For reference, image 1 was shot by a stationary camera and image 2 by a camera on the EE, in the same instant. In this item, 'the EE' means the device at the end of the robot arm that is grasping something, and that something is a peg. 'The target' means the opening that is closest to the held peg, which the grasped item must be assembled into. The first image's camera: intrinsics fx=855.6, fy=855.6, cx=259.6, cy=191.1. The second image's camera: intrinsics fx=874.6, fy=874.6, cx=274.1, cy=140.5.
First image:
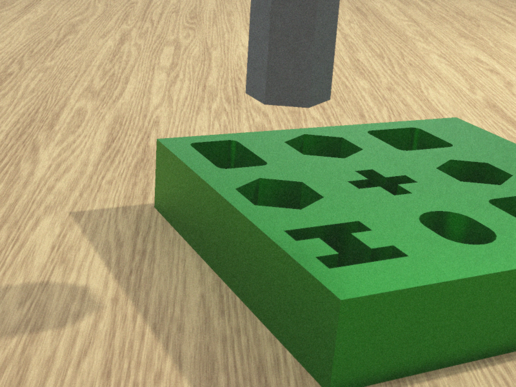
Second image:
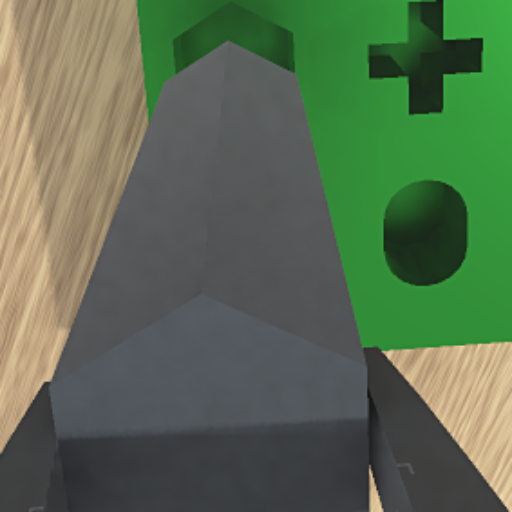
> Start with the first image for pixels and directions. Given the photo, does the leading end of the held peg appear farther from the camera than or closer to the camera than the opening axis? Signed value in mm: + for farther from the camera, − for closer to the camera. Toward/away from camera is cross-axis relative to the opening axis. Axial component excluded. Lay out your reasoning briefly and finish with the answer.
The first image: tip at (287, 96), opening at (279, 193)
The second image: tip at (233, 114), opening at (235, 70)
Let g be the gap along the axis, d the offset away from the first image's camera, and s the offset to the right in the first image
s ≈ -0.2 mm
In the first image it looks 35.1 mm out along the axis: 0.93 g + 0.36 d = 35.1
In the second image it looks 9.1 mm out along the axis: 0.22 g - 0.87 d + 0.44 s = 9.1
Solving: g = 38.1 mm, d = -0.9 mm
Answer: -0.9

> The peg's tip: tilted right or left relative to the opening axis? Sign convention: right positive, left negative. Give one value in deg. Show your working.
Tip at (287, 96)
30 mm back along its center line: (294, 13)
If it were straight, that would be at (295, 13)
The difference has a component of 1.2 px left
At about 2.86 px/mm, that's 1.2 / 2.86 = 0.4 mm
Its rear end leans asin(0.4 / 30) = 1° that way, so its tip points right
Answer: 1
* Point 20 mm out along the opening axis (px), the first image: (284, 142)
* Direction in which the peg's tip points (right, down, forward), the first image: [-0.06, 0.93, 0.36]
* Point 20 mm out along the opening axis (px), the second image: (235, 89)
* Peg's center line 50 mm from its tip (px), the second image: (228, 204)
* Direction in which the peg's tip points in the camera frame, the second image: [-0.03, -0.30, 0.95]
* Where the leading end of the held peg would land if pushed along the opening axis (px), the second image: (232, 73)
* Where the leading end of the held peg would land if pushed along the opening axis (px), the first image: (278, 193)
